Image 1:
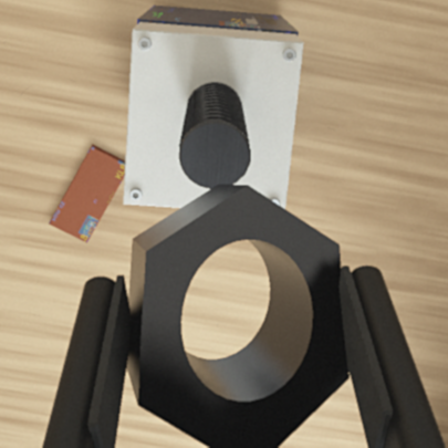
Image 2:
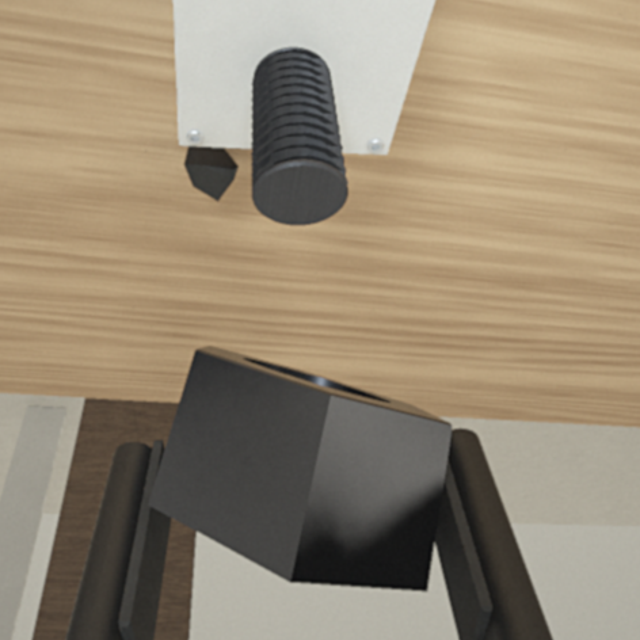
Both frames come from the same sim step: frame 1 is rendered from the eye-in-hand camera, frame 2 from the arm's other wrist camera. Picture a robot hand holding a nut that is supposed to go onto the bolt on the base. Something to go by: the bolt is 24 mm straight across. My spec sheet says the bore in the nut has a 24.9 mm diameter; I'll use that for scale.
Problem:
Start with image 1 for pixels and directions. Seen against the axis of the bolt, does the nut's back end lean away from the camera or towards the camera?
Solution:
towards
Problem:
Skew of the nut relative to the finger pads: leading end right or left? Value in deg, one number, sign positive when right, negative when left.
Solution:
-17
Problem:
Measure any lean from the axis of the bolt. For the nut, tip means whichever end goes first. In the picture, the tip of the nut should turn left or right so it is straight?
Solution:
right
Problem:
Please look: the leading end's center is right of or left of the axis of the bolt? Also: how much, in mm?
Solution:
0.5 mm right
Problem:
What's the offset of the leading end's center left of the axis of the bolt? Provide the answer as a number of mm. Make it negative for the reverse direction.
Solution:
-0.5
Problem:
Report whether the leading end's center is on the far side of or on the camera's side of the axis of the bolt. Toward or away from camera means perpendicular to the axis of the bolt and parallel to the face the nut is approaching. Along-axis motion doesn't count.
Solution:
far side
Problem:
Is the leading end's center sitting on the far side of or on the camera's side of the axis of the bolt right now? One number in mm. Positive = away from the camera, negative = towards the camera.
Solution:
+9.6
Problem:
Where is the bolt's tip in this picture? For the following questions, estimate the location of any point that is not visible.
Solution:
(214, 156)
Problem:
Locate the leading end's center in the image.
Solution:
(217, 291)
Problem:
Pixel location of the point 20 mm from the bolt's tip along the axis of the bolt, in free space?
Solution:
(214, 188)
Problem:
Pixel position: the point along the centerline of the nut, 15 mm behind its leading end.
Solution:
(239, 308)
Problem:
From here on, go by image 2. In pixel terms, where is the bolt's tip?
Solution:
(300, 197)
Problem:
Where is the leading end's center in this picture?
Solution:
(315, 379)
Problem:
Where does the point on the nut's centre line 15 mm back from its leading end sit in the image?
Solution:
(291, 481)
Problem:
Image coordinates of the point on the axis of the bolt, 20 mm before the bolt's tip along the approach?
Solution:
(305, 270)
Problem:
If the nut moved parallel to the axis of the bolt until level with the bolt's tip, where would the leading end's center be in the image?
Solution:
(299, 169)
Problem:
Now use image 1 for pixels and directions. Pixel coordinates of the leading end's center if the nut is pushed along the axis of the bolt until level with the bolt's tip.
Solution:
(216, 184)
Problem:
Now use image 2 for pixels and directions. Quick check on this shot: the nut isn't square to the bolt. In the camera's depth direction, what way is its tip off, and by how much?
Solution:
Toward the camera, 26°
